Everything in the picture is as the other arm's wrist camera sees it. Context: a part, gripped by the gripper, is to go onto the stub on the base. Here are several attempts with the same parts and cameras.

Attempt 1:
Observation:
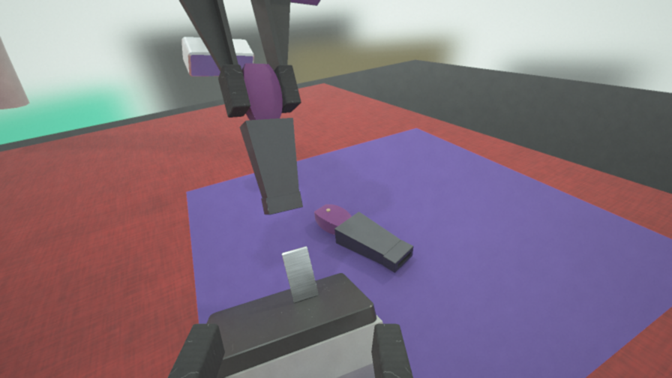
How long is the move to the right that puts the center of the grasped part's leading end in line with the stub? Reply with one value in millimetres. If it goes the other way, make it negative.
0.4
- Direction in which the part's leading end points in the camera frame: [0.18, 0.98, 0.07]

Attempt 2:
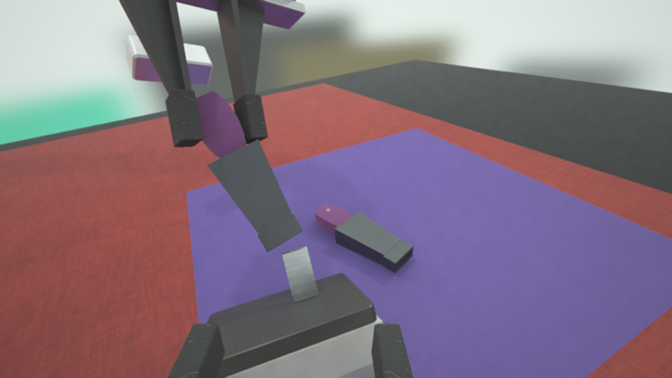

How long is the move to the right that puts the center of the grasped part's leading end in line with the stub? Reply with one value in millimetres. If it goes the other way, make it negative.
3.7
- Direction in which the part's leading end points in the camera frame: [0.48, 0.87, 0.10]

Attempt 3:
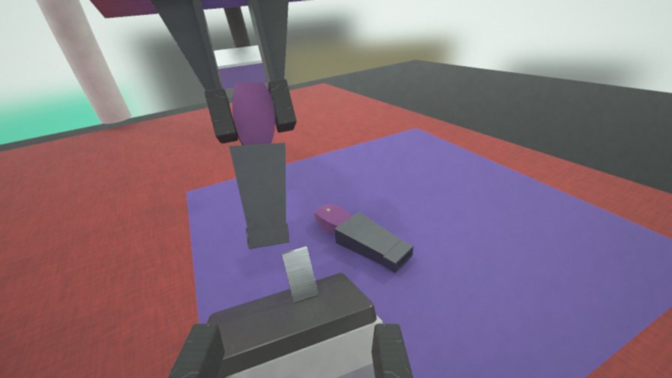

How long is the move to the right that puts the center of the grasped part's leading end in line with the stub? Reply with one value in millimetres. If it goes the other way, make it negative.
12.6
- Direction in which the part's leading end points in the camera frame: [0.11, 0.99, 0.04]

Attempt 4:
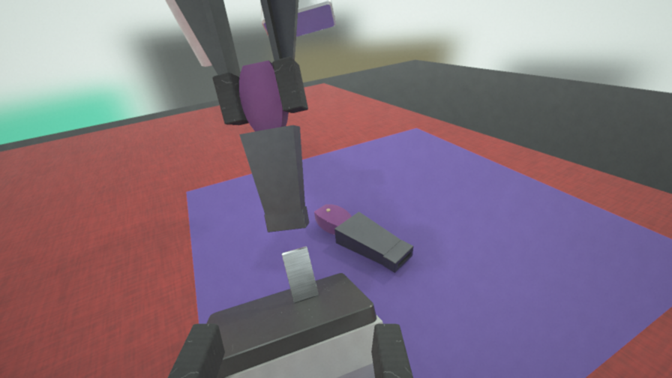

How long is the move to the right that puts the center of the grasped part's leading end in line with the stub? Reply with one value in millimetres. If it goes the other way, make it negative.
0.0
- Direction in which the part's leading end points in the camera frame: [0.15, 0.97, 0.16]

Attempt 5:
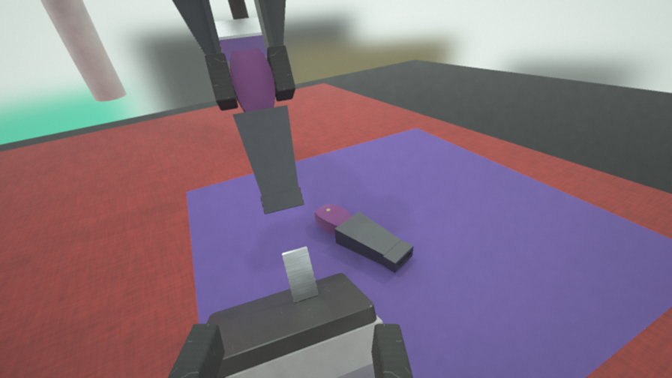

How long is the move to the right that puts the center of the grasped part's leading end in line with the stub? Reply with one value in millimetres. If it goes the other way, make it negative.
0.0
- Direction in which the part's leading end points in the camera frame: [0.23, 0.97, 0.06]

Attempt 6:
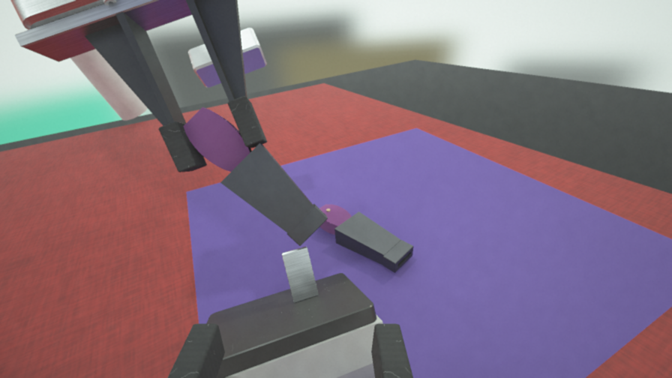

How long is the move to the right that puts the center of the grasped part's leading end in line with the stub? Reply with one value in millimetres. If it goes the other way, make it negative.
-12.9
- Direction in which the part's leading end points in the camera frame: [0.70, 0.70, 0.16]

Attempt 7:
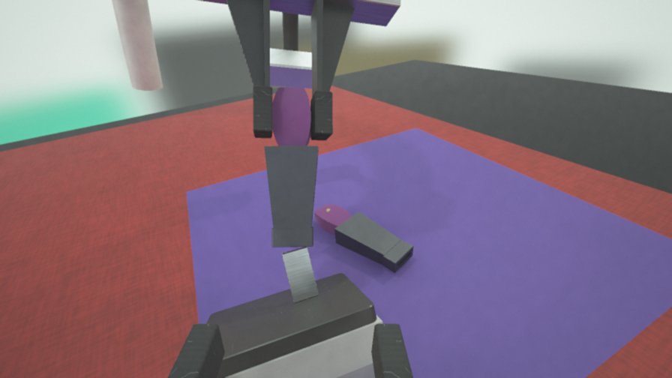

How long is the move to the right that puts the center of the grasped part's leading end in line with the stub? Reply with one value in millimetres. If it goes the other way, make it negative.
-0.1
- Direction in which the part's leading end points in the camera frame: [0.01, 1.00, -0.03]

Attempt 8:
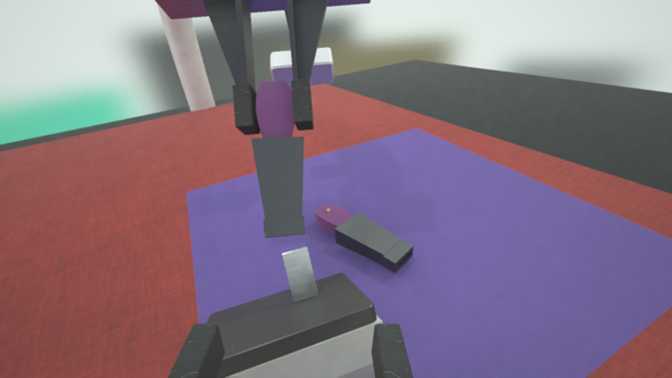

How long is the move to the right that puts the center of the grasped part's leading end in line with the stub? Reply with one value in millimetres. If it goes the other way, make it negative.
3.0
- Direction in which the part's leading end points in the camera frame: [0.08, 1.00, -0.05]
